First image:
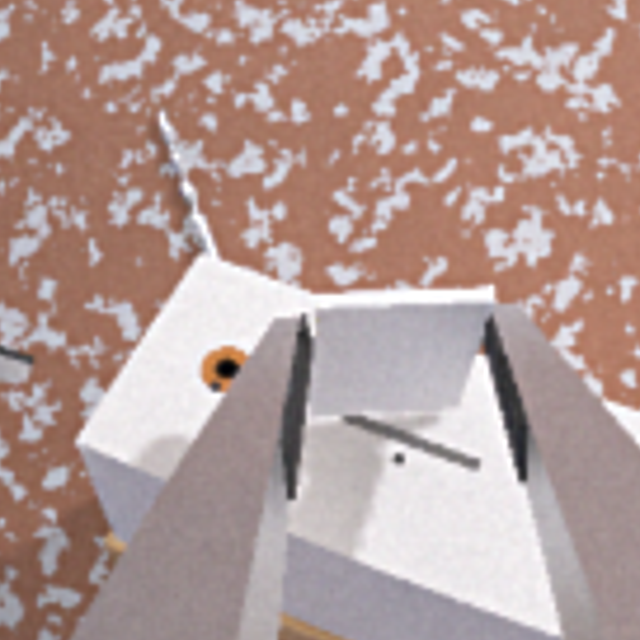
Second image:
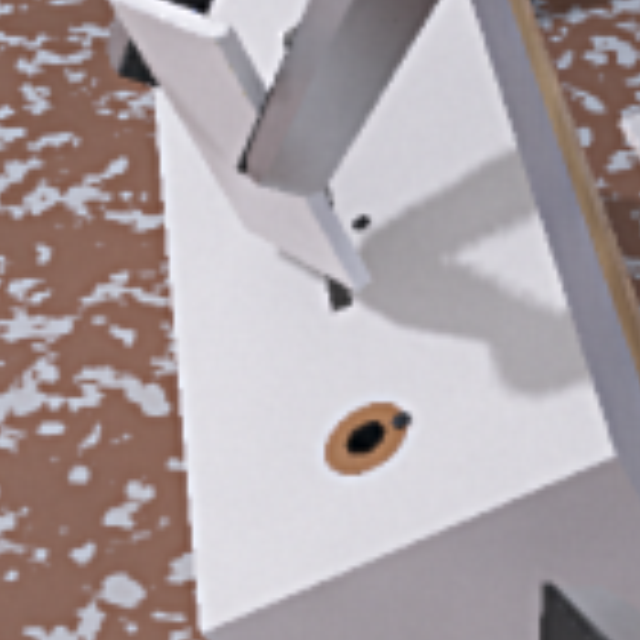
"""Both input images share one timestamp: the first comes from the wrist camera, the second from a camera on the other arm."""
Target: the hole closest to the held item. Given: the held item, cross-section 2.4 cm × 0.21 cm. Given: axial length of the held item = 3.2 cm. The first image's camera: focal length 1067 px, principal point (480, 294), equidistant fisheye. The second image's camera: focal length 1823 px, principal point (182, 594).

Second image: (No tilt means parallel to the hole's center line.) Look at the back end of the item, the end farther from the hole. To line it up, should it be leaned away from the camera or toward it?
Toward it
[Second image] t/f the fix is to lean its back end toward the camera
true
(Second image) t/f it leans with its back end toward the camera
false
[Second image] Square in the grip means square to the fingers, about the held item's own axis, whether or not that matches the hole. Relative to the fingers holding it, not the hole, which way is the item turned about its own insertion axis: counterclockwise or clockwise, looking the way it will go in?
Counterclockwise
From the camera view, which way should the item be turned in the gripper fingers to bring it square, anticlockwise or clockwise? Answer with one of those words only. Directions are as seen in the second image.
clockwise
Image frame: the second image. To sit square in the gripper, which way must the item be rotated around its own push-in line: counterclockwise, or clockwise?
It must be rotated clockwise, by 3.7 degrees.
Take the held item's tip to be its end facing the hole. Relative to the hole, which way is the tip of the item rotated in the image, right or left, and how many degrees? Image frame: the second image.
Left, 3.4 degrees
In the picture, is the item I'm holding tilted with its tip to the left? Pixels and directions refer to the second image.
Yes
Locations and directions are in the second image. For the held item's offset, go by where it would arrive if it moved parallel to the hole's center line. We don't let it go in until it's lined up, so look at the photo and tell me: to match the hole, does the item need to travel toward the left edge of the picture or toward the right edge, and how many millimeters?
Toward the right edge, 3 mm
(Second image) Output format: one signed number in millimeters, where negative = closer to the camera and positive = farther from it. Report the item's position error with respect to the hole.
-5
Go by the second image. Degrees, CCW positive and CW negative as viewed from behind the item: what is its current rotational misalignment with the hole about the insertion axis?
29.6°
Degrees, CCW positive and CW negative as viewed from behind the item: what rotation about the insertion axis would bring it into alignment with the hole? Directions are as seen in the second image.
-29.6°
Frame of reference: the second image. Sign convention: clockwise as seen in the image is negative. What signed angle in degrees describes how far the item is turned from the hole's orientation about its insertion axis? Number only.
29.6
